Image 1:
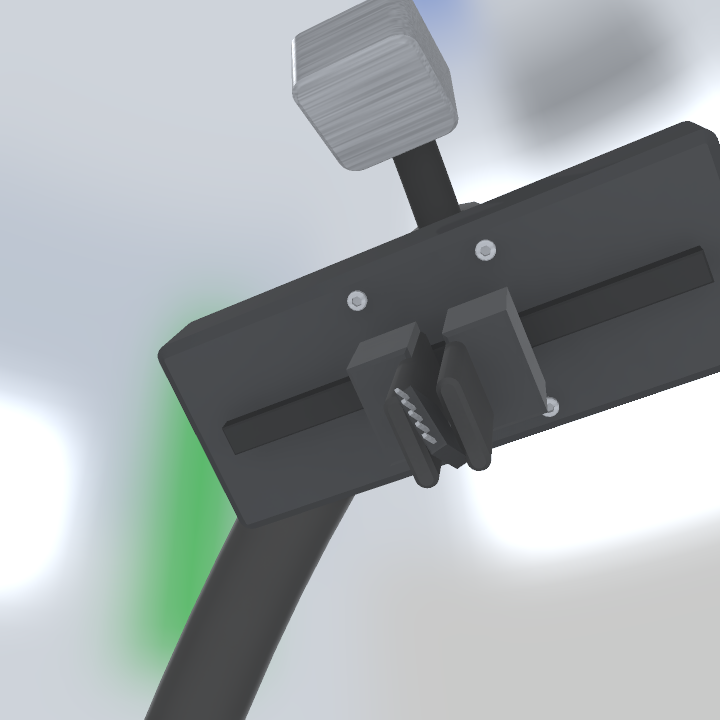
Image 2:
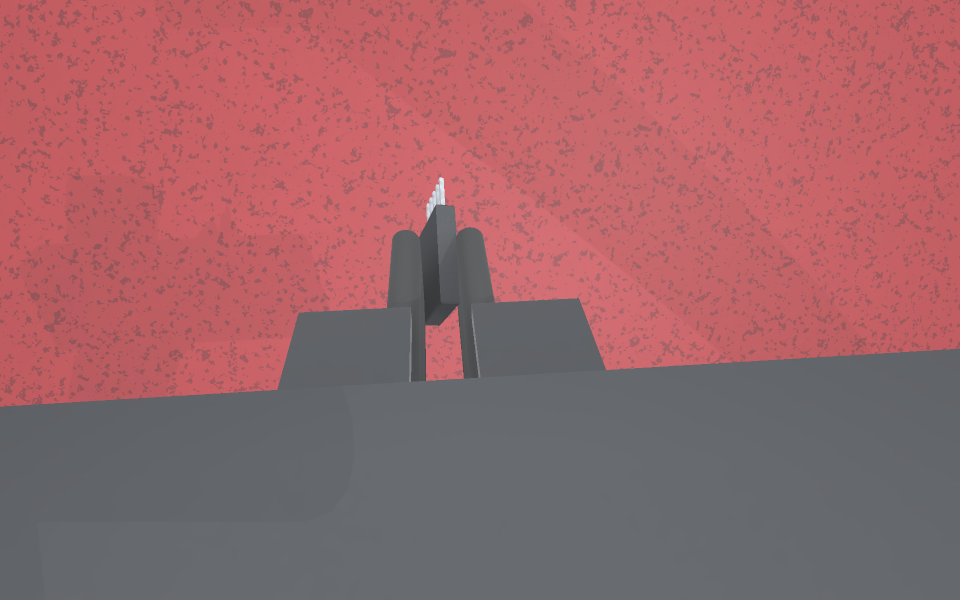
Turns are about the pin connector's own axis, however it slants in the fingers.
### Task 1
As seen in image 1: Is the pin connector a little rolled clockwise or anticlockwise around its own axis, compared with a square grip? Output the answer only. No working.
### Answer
Anticlockwise

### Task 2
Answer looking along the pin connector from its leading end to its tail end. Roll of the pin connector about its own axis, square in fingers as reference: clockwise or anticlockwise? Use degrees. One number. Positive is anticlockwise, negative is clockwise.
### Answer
15

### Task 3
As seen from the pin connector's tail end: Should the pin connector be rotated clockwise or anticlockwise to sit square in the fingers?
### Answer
Anticlockwise
